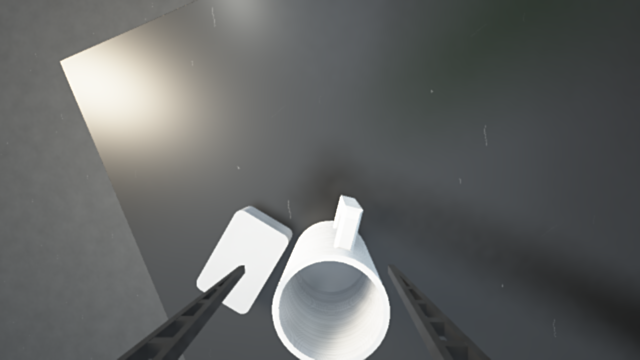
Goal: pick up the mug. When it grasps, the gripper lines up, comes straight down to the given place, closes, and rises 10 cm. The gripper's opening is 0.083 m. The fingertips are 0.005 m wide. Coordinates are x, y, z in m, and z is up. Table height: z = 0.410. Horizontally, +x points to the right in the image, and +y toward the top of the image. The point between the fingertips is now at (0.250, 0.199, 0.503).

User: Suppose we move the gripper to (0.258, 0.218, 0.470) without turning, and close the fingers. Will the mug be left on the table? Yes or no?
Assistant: No

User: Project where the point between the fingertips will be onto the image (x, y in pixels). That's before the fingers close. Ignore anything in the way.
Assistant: (330, 223)

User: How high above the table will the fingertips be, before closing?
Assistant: 0.060 m
